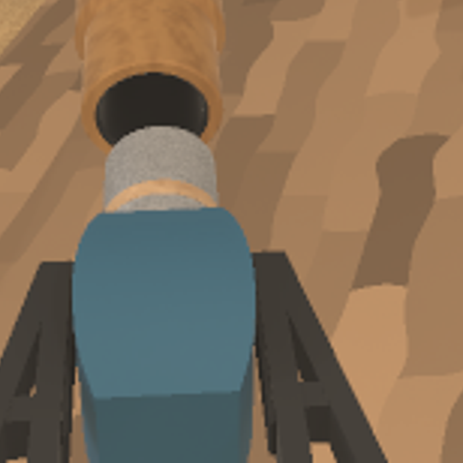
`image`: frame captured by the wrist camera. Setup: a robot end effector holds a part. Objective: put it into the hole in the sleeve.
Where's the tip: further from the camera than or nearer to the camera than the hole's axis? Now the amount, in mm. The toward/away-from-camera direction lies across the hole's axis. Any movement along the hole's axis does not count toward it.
2.5 mm nearer

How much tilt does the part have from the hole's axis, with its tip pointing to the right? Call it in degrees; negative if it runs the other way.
0
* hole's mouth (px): (152, 115)
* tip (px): (159, 164)
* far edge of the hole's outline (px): (153, 153)
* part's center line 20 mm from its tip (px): (164, 312)
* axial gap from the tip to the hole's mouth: 10.5 mm
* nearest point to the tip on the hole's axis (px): (153, 179)
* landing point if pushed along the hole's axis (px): (157, 101)
